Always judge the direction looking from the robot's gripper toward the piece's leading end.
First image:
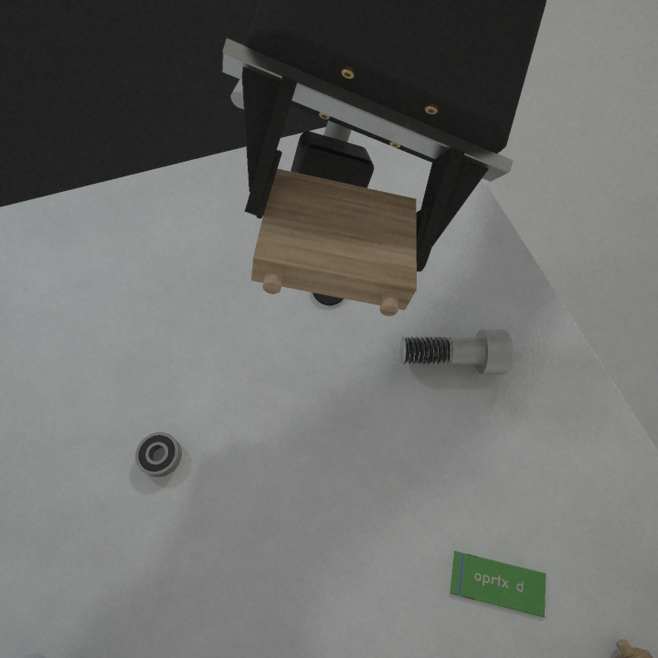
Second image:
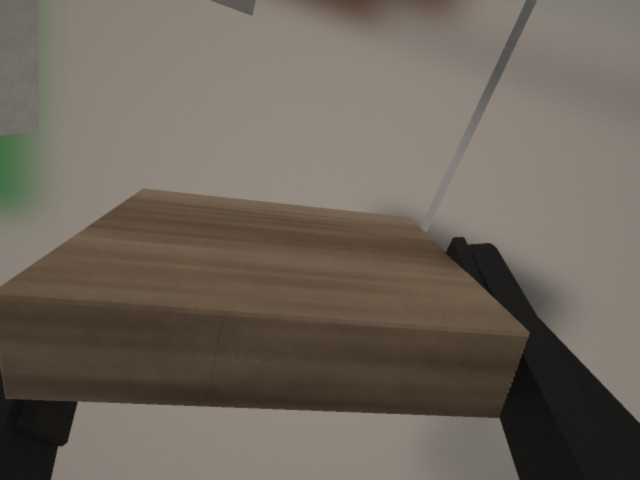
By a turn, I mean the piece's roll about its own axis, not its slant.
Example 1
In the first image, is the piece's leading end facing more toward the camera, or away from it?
Toward
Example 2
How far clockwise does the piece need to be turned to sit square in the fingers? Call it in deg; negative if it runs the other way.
-10
